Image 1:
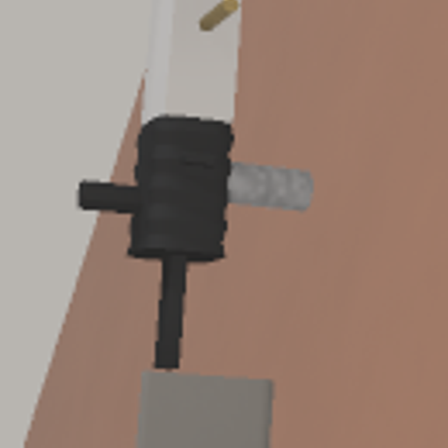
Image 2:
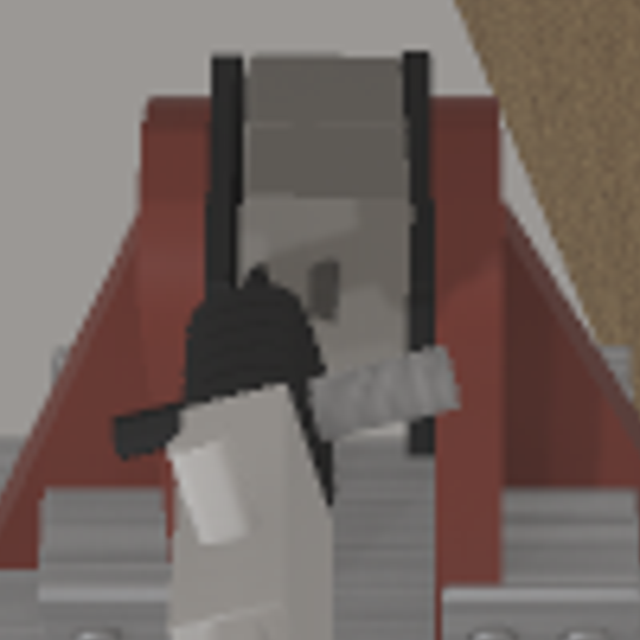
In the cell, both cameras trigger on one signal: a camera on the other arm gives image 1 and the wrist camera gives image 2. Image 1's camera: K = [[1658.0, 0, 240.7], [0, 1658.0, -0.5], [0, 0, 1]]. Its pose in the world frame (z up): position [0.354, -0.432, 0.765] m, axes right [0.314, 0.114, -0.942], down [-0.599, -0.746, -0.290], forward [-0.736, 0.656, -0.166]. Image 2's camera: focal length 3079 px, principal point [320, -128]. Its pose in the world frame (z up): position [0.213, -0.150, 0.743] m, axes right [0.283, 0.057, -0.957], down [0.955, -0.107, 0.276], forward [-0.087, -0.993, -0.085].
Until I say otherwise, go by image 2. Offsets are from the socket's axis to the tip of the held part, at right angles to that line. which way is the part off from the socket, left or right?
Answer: left
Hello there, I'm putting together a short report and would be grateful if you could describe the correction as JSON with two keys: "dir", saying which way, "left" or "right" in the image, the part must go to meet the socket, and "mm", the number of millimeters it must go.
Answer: {"dir": "right", "mm": 4}
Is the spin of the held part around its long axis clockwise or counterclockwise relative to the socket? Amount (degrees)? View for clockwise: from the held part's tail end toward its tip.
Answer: 18 degrees counterclockwise
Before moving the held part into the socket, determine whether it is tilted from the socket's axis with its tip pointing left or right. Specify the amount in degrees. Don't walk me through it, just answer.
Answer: 0 degrees
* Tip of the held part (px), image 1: [165, 368]
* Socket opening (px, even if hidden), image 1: [210, 378]
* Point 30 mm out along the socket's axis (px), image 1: [235, 55]
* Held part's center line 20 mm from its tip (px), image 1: [183, 151]
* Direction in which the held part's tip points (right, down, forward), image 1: [-0.07, 0.96, -0.25]
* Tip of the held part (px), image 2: [262, 290]
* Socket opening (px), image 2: [323, 292]
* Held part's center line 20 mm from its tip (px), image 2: [258, 445]
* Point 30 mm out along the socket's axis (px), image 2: [327, 535]
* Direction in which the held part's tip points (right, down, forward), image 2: [-0.01, -0.35, 0.94]
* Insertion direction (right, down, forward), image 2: [-0.01, -0.35, 0.94]
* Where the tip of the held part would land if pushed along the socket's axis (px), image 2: [262, 286]
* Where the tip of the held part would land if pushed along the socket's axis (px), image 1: [165, 374]
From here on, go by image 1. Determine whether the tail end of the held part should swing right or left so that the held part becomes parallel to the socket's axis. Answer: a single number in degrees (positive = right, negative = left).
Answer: 0
